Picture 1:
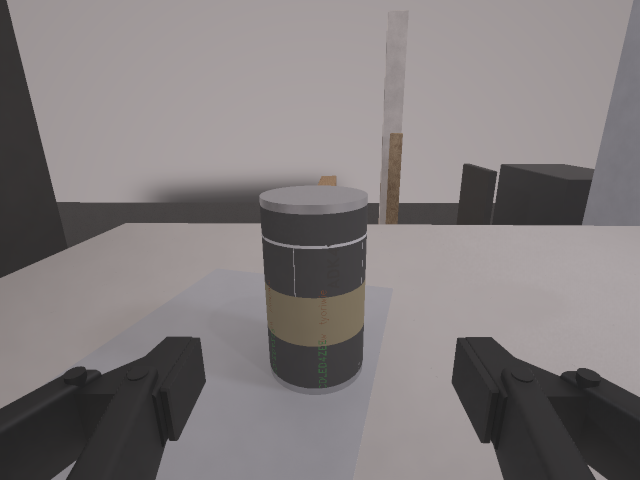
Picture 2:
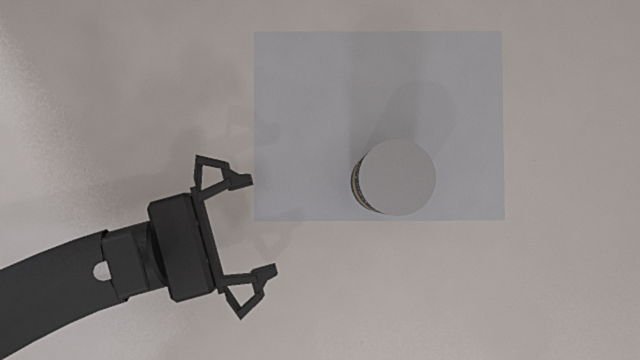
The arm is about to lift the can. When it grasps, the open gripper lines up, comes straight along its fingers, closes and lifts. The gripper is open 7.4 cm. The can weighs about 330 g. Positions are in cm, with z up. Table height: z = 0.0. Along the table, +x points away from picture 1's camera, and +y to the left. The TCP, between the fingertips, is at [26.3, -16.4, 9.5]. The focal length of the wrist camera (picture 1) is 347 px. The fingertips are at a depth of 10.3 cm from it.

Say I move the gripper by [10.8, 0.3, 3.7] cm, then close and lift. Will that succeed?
No.

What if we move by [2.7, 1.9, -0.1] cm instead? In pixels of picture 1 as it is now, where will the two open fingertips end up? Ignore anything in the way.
[175, 316] and [375, 316]

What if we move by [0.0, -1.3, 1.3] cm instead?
[244, 322] and [505, 322]

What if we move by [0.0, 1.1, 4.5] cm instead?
[142, 212] and [430, 211]

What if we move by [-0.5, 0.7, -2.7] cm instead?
[184, 441] and [425, 443]
